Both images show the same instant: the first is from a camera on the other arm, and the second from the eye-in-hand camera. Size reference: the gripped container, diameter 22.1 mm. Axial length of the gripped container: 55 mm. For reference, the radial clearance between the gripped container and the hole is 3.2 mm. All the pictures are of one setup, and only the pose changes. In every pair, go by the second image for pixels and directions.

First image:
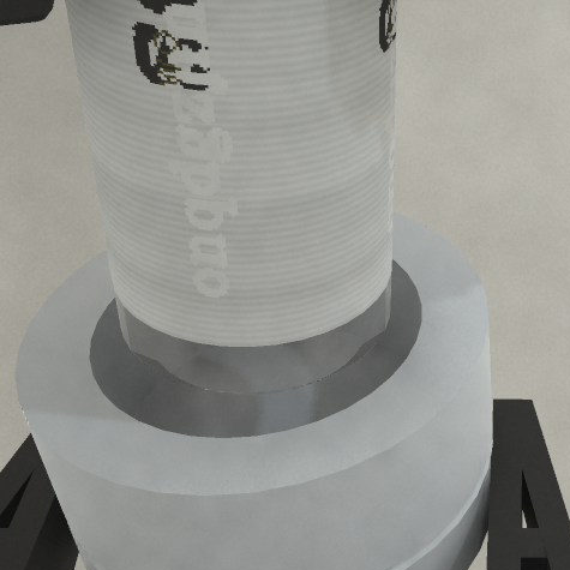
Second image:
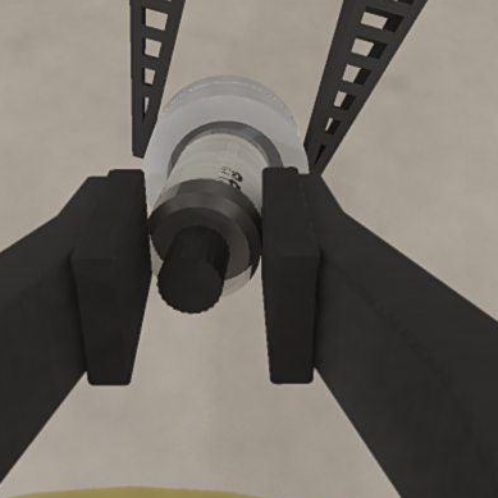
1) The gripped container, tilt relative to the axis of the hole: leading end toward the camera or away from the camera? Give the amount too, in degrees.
Toward, 0.6°
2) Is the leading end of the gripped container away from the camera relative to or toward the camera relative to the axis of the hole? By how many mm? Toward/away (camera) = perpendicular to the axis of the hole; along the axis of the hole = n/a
Toward, 2.5 mm
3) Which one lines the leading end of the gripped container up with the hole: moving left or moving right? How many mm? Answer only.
Right, 0.2 mm

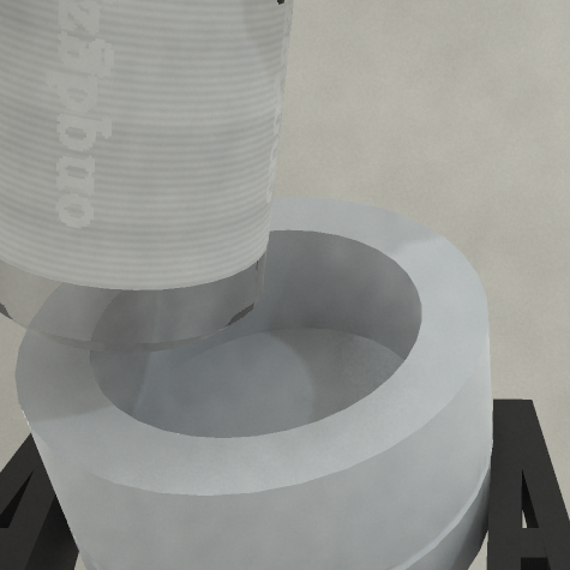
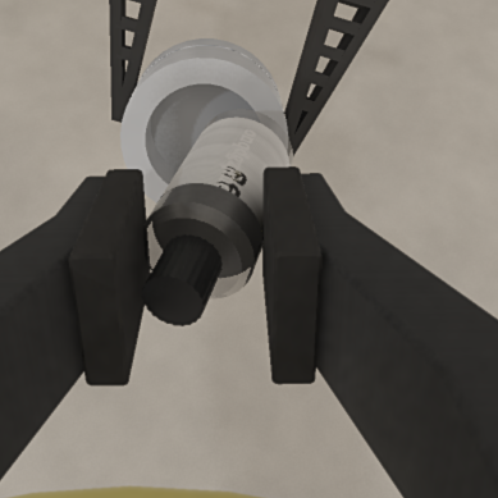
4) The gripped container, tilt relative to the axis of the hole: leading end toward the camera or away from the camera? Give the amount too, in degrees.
Toward, 8.9°
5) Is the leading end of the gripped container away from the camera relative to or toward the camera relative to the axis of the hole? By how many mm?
Toward, 0.3 mm
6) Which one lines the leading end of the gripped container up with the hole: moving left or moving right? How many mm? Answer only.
Left, 10.3 mm
